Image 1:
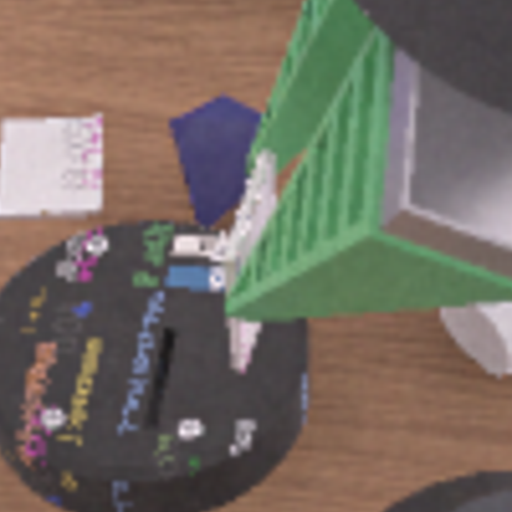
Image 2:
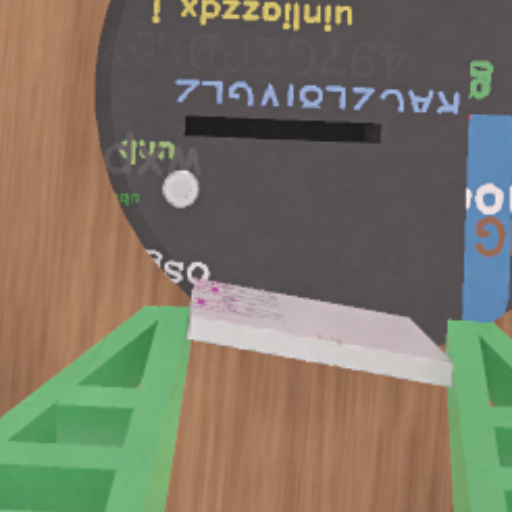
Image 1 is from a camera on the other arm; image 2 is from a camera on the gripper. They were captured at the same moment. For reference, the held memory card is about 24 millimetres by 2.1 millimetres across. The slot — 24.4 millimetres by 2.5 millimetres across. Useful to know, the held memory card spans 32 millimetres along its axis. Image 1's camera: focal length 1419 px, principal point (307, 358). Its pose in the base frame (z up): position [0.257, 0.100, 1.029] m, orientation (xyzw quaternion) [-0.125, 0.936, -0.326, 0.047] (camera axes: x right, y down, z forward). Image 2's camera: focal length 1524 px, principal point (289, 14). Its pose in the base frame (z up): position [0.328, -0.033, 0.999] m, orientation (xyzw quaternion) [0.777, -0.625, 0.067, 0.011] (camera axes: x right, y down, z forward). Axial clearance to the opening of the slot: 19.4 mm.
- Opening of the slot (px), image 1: (161, 377)
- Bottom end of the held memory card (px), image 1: (256, 318)
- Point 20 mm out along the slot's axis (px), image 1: (151, 310)
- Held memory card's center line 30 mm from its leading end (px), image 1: (249, 210)
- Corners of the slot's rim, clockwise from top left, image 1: (164, 328), (177, 329), (157, 428), (143, 427)
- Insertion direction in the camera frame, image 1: [0.01, 0.62, 0.78]
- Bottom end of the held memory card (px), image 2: (300, 307)
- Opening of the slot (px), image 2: (283, 129)
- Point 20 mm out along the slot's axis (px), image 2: (304, 131)
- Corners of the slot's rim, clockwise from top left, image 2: (185, 115), (381, 123), (380, 144), (184, 136)
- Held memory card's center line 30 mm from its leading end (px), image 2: (320, 348)
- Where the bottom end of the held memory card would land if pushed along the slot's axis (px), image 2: (280, 287)
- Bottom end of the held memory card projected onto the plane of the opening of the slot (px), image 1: (259, 382)

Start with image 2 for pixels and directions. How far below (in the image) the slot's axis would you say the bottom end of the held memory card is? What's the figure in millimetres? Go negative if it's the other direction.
19

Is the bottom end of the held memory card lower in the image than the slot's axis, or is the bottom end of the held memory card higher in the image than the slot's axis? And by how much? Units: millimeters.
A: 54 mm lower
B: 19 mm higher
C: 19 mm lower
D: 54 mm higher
C

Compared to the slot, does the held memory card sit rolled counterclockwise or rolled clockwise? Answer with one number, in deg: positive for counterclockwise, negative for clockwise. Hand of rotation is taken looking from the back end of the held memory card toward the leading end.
-8.4

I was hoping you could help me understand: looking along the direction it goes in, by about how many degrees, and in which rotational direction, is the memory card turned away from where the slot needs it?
8.4° clockwise

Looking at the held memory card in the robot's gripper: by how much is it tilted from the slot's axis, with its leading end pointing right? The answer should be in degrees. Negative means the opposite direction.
3.8

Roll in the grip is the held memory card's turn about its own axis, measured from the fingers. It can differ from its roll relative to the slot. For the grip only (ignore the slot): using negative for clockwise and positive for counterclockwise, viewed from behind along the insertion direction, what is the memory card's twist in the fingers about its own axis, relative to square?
-8.2°

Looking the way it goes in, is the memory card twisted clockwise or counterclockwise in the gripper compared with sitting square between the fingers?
It's twisted clockwise in the gripper.

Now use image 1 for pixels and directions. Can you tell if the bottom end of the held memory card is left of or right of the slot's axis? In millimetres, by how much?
Right, 19 mm

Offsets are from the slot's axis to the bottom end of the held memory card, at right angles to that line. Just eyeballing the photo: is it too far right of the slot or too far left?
It's too far right.
